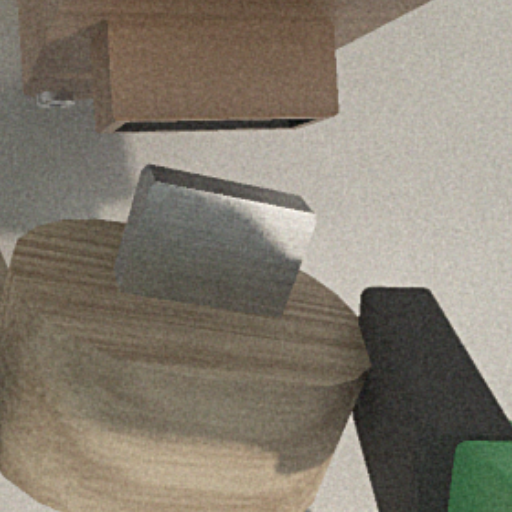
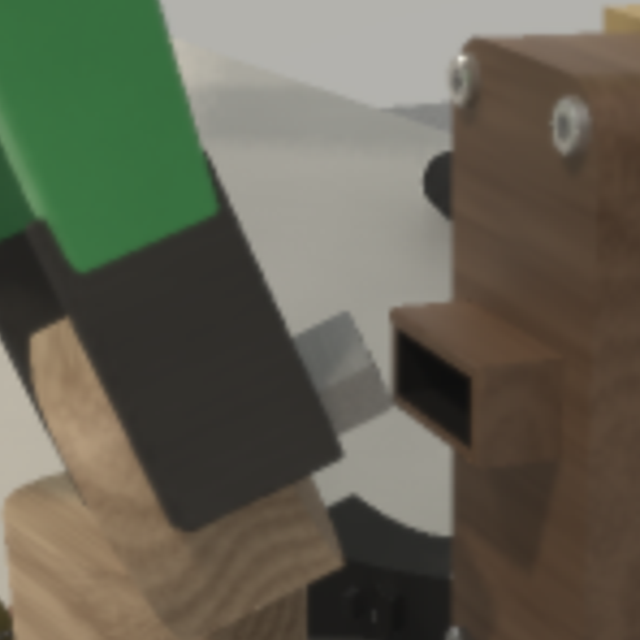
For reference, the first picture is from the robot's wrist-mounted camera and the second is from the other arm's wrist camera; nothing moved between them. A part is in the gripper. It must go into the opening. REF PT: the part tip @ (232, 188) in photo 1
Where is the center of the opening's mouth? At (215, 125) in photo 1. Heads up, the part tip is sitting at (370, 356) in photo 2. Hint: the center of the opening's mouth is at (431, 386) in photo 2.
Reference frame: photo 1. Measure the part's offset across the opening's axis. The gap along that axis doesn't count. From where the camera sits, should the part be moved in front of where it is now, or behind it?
behind
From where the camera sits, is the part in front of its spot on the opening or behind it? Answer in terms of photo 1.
in front
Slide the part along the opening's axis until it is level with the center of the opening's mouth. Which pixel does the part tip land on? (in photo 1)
(228, 120)
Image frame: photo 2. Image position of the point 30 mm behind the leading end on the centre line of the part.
(153, 468)
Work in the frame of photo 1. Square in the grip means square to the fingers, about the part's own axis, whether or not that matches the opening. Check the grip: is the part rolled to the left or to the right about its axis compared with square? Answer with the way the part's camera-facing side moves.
Right
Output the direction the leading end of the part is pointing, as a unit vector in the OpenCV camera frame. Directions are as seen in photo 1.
[0.29, -0.89, -0.36]
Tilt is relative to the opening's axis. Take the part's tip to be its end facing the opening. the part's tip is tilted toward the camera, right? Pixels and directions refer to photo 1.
yes
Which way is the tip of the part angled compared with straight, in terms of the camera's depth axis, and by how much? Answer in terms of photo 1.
Toward the camera, 22°
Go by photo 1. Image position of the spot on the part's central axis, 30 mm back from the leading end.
(164, 395)
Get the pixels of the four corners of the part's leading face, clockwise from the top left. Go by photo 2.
(348, 311), (368, 350), (394, 404), (373, 363)
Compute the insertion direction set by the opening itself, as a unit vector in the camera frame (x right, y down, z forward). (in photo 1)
[-0.06, -1.00, -0.01]
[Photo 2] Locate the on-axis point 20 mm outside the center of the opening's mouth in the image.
(280, 403)
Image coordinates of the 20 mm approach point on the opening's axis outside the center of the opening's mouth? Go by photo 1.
(224, 286)
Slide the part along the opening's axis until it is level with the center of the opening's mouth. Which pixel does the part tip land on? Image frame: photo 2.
(432, 350)
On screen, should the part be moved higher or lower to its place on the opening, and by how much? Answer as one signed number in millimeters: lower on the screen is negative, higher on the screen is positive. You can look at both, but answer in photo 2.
-4 mm
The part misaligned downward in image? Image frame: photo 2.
No
